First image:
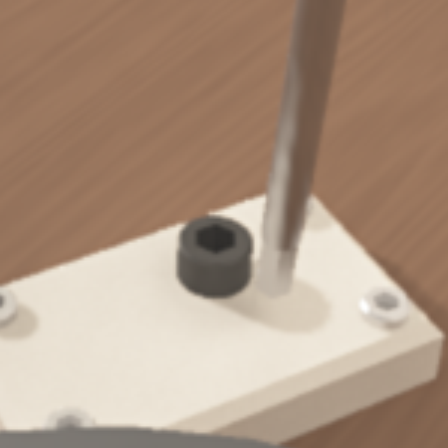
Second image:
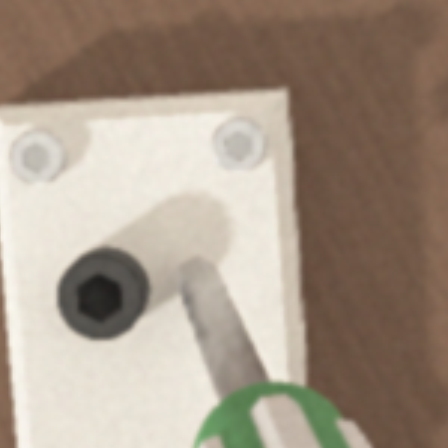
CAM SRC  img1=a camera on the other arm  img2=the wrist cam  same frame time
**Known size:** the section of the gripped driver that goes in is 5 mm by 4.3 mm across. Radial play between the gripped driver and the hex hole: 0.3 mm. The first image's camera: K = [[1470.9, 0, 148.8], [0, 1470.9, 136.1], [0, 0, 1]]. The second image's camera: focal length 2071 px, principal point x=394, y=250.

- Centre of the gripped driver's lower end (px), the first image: x=273, y=284
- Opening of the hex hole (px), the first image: x=215, y=238
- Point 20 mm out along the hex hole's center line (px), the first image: x=221, y=115
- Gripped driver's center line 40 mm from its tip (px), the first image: x=311, y=55
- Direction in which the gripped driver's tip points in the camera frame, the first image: [-0.04, 0.67, 0.74]
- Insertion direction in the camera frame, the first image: [-0.01, 0.78, 0.62]
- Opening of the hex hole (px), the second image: x=99, y=298
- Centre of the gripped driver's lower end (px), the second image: x=196, y=276
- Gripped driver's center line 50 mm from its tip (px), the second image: x=241, y=384
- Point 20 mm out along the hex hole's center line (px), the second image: x=73, y=329
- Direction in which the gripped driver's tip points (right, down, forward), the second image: [-0.17, -0.18, 0.97]
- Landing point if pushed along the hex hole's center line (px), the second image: x=197, y=275
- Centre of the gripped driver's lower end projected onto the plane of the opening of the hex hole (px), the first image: x=273, y=287
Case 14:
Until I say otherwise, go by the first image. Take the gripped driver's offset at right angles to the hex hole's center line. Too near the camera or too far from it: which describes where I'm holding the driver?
Too near the camera.
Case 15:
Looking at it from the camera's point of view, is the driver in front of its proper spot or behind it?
front
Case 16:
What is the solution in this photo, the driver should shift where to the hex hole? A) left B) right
A
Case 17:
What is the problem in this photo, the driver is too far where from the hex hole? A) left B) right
B
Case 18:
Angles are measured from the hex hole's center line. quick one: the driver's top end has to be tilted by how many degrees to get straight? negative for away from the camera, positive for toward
-10°
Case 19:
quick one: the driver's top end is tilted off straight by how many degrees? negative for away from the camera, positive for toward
+10°
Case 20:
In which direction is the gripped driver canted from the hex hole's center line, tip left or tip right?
Left
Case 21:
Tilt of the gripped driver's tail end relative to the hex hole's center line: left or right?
Right
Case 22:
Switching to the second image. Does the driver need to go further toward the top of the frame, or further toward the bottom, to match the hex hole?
Further toward the bottom
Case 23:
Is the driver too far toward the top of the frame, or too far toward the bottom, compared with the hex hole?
Too far toward the top
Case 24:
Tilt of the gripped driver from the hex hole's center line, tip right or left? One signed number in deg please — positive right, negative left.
-10
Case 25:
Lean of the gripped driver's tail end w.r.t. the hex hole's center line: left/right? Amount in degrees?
Right, 10°
